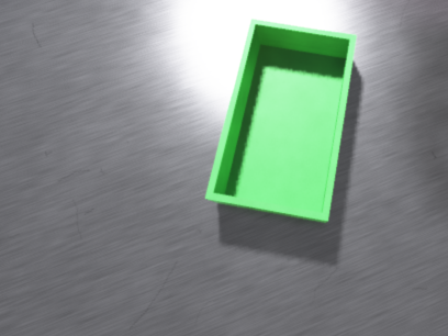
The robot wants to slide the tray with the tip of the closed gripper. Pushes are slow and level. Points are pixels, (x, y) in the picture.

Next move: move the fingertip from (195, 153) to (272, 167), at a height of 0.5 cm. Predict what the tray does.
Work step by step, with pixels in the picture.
In the picture, it goes mostly right.
The center of mass is at (287, 120).
The push's line passes below the center of mass.
Pushing right, below the center of mass, turns it counterclockwise.
Answer: It slides, and turns counterclockwise by about 30° (seen from above).
